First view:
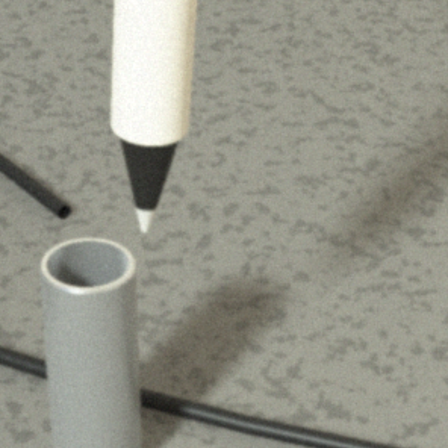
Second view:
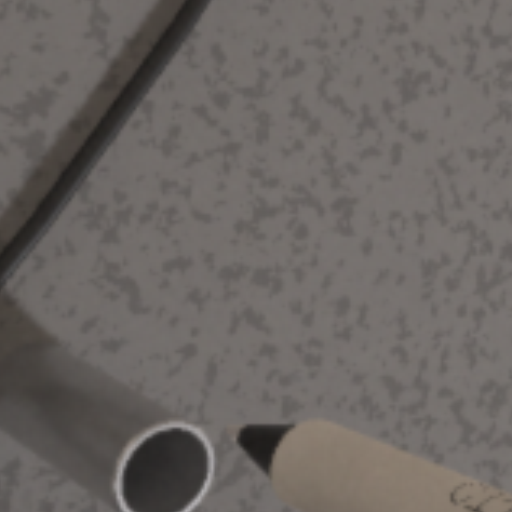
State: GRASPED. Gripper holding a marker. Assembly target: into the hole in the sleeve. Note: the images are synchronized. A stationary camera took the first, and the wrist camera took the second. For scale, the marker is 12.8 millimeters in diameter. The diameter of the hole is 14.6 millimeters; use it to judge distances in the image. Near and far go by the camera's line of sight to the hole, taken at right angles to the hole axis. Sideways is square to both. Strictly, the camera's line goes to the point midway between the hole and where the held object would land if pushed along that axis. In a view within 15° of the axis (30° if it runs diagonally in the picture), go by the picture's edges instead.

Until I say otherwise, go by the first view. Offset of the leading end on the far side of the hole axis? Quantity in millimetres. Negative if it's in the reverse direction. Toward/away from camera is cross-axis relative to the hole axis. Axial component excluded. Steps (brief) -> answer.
The first view: leading end at x=145, y=230, hole at x=87, y=263
The second view: leading end at x=229, y=428, hole at x=165, y=474
Let g be the gap along the axis, d the offset away from the first view's camera, and s the offset to the right in the first view
s ≈ 10.2 mm
In the first view it looks 5.3 mm out along the axis: 0.82 g + 0.57 d - 0.01 s = 5.3
In the second view it looks 3.8 mm out along the axis: 0.58 g - 0.74 d - 0.34 s = 3.8
Solving: g = 8.7 mm, d = -3.0 mm
Answer: -3.0

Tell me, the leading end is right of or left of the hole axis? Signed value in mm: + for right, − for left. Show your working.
Leading end at x=145, y=230, hole at x=87, y=263
Gap along the axis ≈ 8.6 mm
Pushed straight in, it lands at x=146, y=271
Its miss has a component of 57.8 px right
Scale that way ≈ 5.69 px/mm
Offset = 57.8 / 5.69 = 10.2 mm
Answer: 10.2

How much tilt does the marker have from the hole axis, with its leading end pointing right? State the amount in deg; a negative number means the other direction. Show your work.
Leading end at x=145, y=230
30 mm back along its center line: x=152, y=75
If it were straight, that would be at x=141, y=74
The difference has a component of 10.8 px right
At about 6.22 px/mm, that's 10.8 / 6.22 = 1.7 mm
Its back end leans asin(1.7 / 30) = 3° that way, so its leading end points left
Answer: -3
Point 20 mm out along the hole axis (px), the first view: x=82, y=166
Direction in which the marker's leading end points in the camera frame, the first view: [-0.11, 0.77, 0.63]
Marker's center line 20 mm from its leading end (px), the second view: x=306, y=462
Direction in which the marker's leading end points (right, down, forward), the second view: [-0.72, -0.14, 0.68]
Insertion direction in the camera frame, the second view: [-0.70, -0.19, 0.68]
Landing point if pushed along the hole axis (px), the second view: x=200, y=411

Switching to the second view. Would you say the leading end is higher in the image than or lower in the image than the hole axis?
Higher

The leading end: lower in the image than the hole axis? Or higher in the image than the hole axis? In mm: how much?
10.5 mm higher
